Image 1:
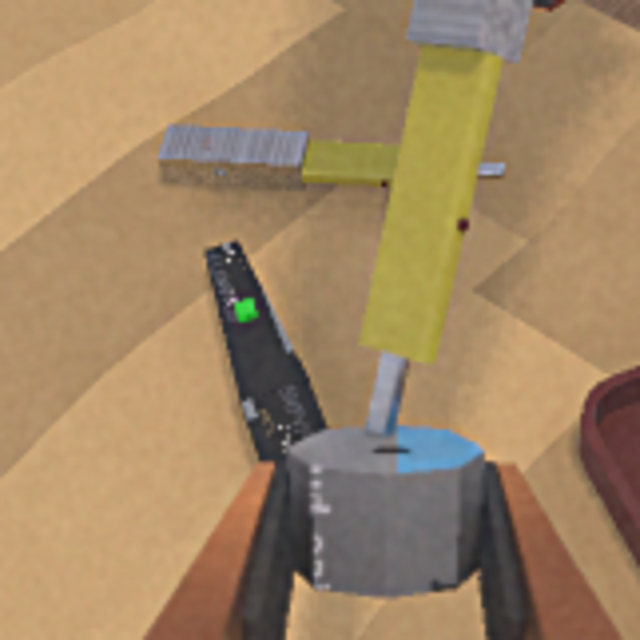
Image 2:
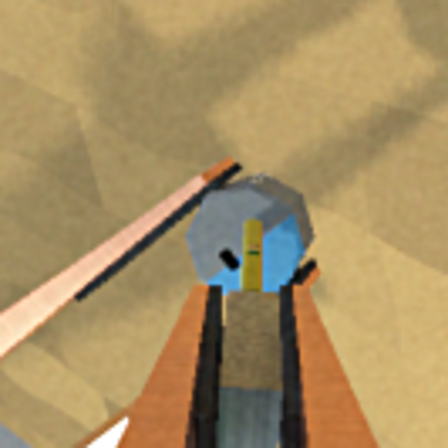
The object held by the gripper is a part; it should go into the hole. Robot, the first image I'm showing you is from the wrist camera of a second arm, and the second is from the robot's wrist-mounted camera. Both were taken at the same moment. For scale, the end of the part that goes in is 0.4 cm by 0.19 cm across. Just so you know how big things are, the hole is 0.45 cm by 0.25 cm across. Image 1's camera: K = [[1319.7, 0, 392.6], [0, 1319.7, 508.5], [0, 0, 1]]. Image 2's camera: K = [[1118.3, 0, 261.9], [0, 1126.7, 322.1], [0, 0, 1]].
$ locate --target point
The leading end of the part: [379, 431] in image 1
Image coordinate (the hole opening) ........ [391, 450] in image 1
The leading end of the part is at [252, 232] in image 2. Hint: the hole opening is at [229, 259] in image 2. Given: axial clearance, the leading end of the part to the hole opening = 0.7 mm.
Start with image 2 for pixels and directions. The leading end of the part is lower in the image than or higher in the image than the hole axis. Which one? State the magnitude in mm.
Higher, 6 mm
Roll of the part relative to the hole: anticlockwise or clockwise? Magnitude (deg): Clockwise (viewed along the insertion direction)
Can't tell exactly from this view: somewhere between 70 degrees clockwise and 30 degrees clockwise. I'd look again from closer, or from another side.
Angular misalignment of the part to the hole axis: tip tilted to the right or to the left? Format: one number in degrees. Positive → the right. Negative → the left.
-10
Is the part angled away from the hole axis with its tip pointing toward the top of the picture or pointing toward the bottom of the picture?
Up
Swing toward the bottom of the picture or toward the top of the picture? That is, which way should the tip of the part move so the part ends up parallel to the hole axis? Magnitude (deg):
Down, 7 degrees
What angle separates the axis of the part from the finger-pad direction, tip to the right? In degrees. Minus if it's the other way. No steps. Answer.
0
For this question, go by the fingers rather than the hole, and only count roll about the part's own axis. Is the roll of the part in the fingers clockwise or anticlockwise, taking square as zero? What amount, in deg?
Can't tell exactly from this view: somewhere between 13 degrees clockwise and 27 degrees anticlockwise. A closer look or another angle would help.
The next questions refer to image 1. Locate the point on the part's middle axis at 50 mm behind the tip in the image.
[469, 18]
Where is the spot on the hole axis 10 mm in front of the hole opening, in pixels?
[391, 367]
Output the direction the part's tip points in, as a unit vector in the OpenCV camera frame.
[-0.21, 0.95, 0.21]
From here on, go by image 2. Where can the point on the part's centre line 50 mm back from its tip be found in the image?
[250, 333]
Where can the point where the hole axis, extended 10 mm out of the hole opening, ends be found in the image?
[219, 270]
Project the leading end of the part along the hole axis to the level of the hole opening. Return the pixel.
[253, 231]
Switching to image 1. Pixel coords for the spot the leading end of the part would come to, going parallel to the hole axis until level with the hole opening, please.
[379, 437]
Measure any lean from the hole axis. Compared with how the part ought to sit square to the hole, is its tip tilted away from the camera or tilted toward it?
Toward it
